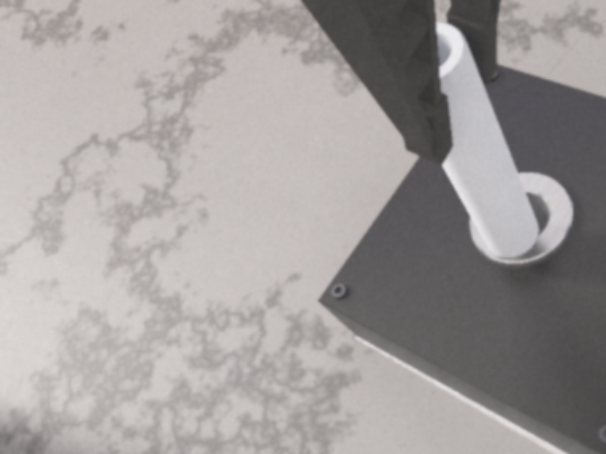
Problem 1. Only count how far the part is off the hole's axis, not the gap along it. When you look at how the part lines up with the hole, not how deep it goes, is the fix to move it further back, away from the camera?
Yes
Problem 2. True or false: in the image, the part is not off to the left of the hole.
False
